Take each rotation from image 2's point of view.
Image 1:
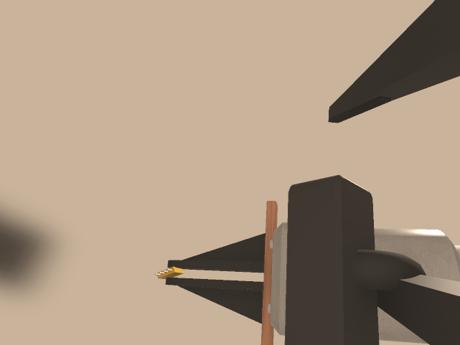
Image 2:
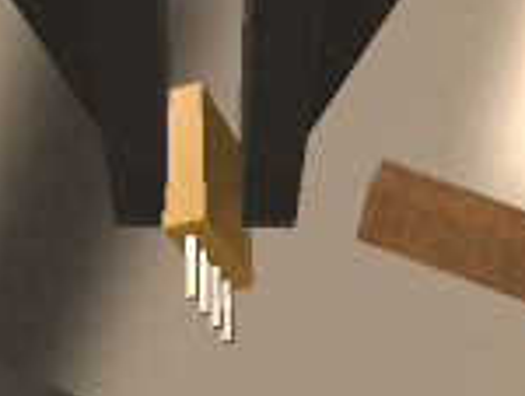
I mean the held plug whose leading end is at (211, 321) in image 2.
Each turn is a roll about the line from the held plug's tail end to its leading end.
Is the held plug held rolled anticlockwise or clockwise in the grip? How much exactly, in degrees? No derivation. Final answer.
Anticlockwise, 21.8 degrees
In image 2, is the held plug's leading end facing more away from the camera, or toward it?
Toward
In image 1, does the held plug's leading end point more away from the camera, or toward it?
Toward
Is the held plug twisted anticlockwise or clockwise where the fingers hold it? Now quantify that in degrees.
Anticlockwise, 21.8 degrees
